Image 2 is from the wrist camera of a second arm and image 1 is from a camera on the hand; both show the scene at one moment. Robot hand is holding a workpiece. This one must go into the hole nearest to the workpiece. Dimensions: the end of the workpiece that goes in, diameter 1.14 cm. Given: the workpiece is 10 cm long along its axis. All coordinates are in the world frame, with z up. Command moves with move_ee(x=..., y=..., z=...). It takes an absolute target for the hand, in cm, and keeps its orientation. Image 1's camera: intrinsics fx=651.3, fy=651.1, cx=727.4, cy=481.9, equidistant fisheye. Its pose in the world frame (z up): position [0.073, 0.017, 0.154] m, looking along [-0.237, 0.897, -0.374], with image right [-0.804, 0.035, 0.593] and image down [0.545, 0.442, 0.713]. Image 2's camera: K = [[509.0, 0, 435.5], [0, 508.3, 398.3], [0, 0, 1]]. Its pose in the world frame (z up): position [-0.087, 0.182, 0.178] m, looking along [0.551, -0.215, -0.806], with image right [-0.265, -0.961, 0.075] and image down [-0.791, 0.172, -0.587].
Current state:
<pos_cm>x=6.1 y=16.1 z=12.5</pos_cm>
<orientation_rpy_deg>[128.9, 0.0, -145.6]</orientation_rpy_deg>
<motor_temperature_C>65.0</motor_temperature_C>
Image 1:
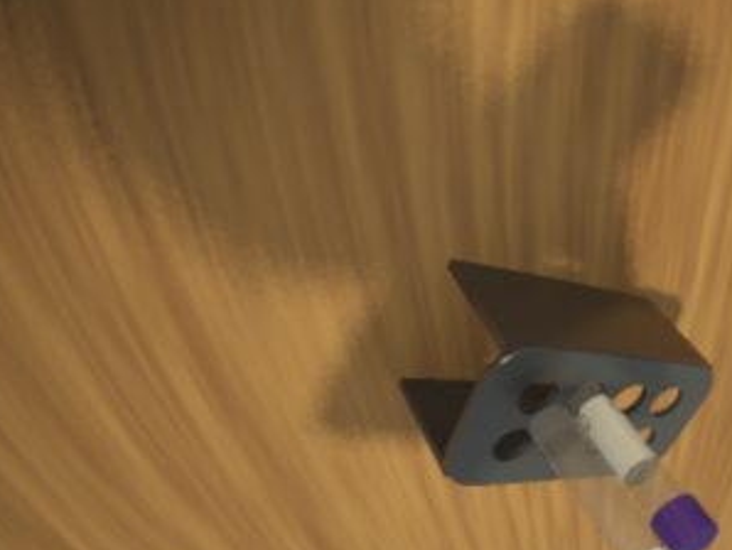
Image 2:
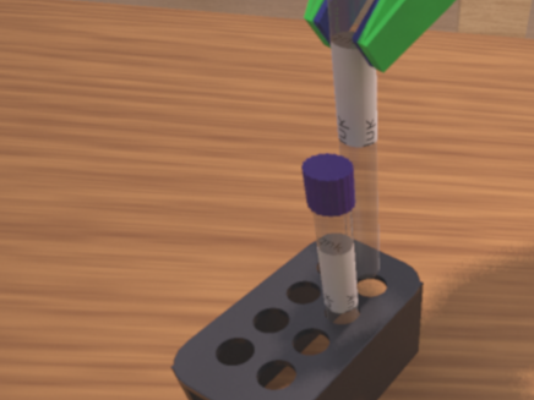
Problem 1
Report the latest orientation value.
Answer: [128.9, 0.0, -145.6]
